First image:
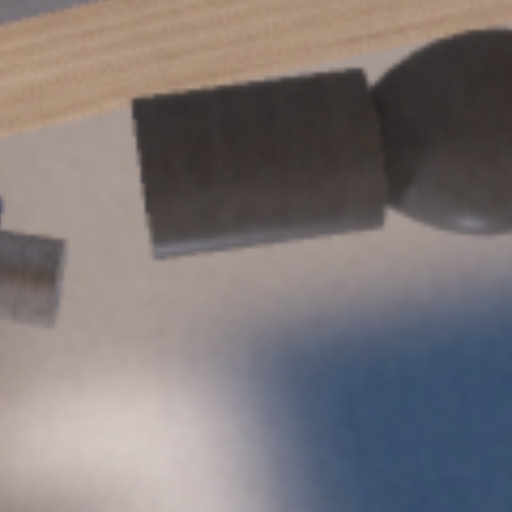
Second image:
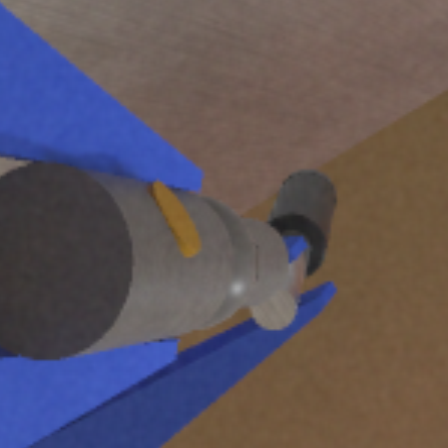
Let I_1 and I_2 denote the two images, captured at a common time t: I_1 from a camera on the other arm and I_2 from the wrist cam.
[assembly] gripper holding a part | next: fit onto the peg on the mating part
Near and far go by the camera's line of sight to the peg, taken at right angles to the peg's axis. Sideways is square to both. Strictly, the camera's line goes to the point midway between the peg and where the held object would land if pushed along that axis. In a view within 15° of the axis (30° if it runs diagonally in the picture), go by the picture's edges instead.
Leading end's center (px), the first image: (141, 179)
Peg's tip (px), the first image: (59, 284)
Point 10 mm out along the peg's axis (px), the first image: (171, 302)
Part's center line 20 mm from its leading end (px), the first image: (362, 149)
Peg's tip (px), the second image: (273, 308)
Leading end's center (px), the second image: (246, 262)
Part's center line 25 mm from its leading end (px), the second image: (203, 262)
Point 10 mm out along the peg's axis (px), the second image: (267, 326)
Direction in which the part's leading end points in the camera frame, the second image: [0.10, 0.03, 0.99]
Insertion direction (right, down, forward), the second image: [-0.03, -0.24, 0.97]
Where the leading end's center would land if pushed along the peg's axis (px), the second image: (250, 253)
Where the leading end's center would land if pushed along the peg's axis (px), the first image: (78, 169)
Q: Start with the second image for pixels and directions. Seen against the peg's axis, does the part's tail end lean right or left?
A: Left
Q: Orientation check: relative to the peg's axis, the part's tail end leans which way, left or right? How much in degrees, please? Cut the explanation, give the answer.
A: 12.7° left
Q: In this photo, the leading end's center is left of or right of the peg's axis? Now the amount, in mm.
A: 7.0 mm left
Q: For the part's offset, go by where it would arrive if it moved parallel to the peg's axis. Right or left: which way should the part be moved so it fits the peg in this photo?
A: right
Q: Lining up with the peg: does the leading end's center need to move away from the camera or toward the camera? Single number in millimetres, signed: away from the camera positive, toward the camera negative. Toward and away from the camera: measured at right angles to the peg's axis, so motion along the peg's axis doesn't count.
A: +7.8
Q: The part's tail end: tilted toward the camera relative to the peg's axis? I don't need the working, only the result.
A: Yes
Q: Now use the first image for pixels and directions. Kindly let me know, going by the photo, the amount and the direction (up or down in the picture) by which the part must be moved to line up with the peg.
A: Down, 10.3 mm
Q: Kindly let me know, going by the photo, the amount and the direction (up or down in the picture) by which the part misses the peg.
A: Up, 10.3 mm
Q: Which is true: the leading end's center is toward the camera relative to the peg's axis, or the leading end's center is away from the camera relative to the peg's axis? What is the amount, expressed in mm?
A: 2.0 mm away
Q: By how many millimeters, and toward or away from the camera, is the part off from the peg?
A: 2.0 mm away from the camera.
